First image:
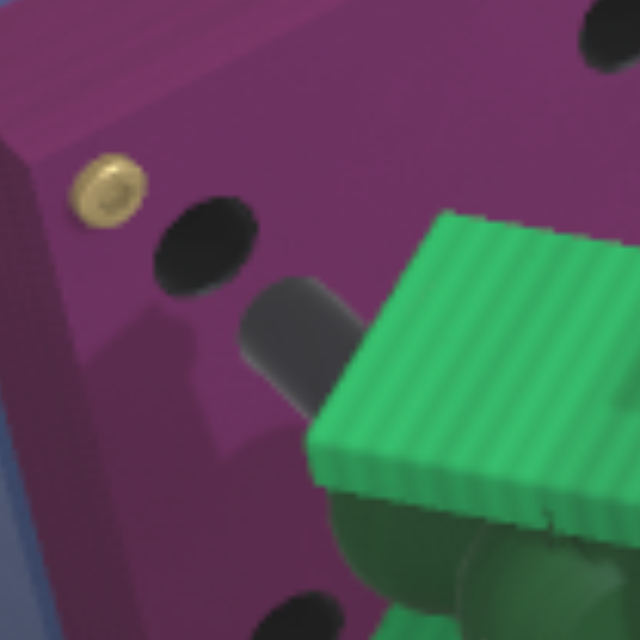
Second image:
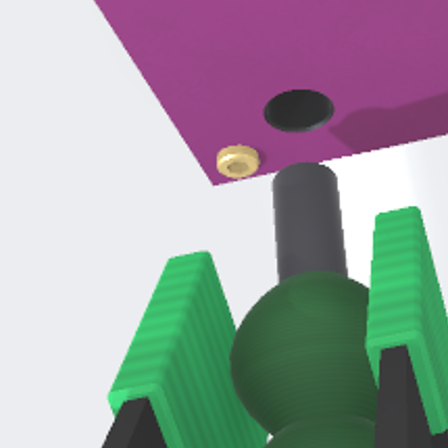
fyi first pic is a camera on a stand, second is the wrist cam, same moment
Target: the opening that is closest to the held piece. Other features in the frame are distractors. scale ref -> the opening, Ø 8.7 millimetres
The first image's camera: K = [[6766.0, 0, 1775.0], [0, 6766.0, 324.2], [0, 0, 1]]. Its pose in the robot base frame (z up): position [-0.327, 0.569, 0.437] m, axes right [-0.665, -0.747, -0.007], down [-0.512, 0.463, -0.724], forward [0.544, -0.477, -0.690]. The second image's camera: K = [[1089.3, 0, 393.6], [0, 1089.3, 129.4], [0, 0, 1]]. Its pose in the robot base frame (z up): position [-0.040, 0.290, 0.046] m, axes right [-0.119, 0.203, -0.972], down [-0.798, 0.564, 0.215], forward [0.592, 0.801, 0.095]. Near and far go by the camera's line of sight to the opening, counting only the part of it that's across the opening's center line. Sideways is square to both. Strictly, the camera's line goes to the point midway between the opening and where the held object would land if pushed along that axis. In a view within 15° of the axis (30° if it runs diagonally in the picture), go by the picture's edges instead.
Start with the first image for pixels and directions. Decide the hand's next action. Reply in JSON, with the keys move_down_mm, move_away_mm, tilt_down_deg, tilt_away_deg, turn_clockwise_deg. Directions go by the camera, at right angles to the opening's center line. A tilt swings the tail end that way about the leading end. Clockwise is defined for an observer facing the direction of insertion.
{"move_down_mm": 0.0, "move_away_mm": 0.0, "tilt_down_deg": 0, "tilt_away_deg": 0, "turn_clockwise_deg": 0}
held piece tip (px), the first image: (282, 319)
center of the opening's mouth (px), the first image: (205, 247)
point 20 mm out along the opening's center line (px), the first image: (344, 378)
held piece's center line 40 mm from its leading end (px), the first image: (572, 592)
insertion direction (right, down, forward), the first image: [-0.66, -0.51, 0.54]
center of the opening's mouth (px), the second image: (298, 111)
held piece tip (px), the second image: (304, 180)
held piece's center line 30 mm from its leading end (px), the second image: (323, 401)
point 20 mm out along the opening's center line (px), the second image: (309, 239)
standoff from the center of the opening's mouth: 1.1 cm
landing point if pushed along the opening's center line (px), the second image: (298, 111)
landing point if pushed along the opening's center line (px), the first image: (205, 247)
